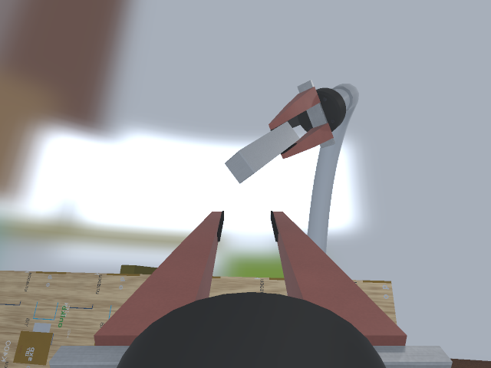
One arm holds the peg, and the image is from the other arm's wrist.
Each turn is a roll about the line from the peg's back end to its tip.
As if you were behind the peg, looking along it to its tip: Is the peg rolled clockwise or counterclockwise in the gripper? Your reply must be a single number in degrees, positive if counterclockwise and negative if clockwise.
-16

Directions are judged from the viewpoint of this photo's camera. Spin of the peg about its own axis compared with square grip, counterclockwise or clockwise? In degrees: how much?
Counterclockwise, 16°
